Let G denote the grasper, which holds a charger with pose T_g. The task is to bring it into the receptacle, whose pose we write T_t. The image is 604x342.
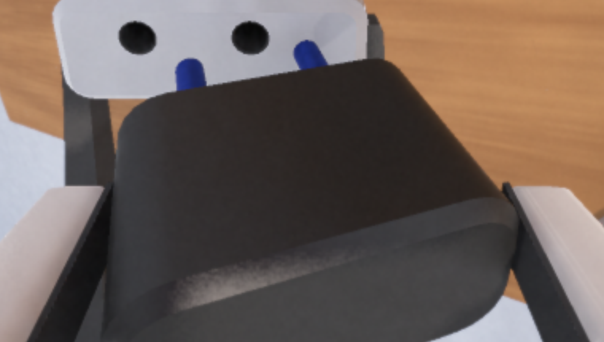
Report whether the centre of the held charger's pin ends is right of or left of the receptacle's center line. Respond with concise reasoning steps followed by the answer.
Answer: Tip at (248, 58), receptacle at (194, 38)
Gap along the axis ≈ 3.4 mm
Pushed straight in, it lands at (251, 48)
Its miss has a component of 57.4 px right
Scale that way ≈ 5.96 px/mm
Offset = 57.4 / 5.96 = 9.6 mm
Answer: right
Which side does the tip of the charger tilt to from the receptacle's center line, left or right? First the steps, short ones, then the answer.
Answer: Tip at (248, 58)
30 mm back along its center line: (299, 205)
If it were straight, that would be at (216, 208)
The difference has a component of 79.1 px right
At about 9.24 px/mm, that's 79.1 / 9.24 = 8.6 mm
Its back end leans asin(8.6 / 30) = 17° that way, so its tip points left
Answer: left
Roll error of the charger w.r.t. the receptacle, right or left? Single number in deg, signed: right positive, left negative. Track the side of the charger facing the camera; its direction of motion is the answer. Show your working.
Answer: Across its tip, its midline runs from (175, 70) to (316, 48)
Matched to the receptacle, that would run from (175, 70) to (316, 48)
So it's rolled about 0°
Answer: 0
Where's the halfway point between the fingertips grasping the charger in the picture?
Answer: (308, 204)
